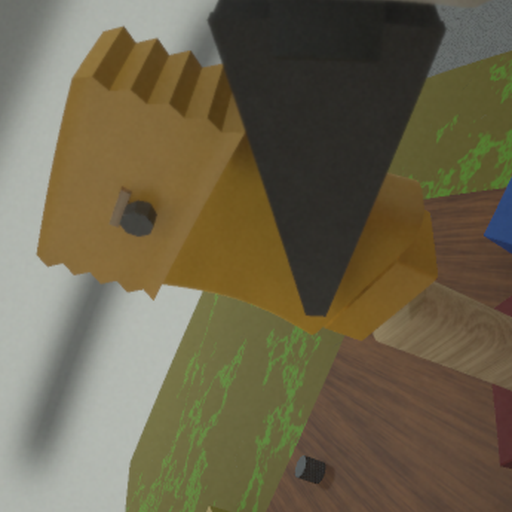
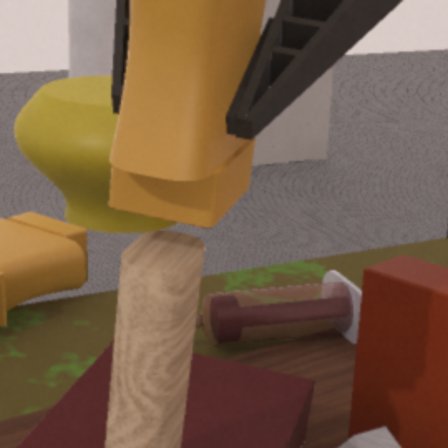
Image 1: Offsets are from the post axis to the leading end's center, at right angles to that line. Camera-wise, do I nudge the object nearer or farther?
farther
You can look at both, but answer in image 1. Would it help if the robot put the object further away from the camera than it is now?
Yes
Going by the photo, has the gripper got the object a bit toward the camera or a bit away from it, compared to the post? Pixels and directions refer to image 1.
A bit toward the camera, 7.2 mm.
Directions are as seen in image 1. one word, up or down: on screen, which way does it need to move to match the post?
down
